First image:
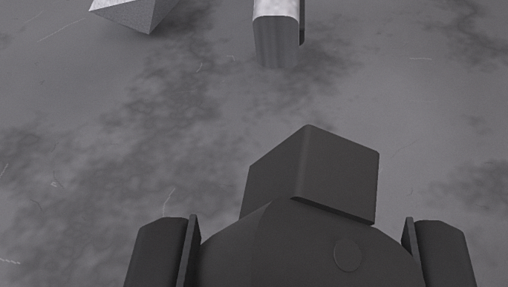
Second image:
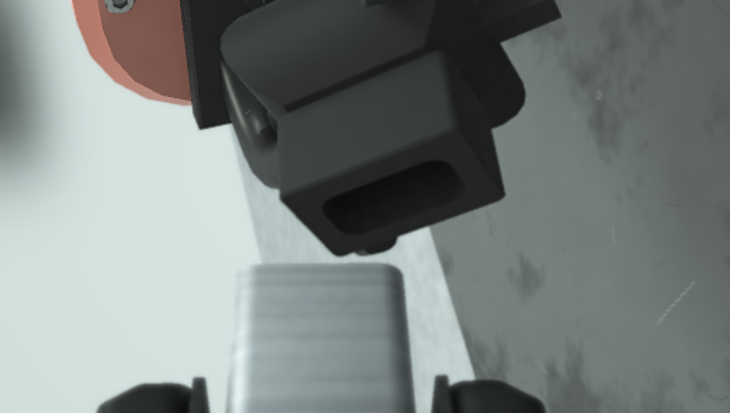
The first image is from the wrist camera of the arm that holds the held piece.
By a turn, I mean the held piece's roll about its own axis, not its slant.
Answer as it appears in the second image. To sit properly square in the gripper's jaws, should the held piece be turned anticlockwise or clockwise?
Clockwise
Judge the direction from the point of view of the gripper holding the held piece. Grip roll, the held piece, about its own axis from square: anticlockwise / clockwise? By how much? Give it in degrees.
29° clockwise
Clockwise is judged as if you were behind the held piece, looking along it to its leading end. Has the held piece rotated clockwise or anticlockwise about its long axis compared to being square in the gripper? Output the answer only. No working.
Clockwise
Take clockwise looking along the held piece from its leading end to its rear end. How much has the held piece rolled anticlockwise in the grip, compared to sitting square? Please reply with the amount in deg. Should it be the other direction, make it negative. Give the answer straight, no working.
29
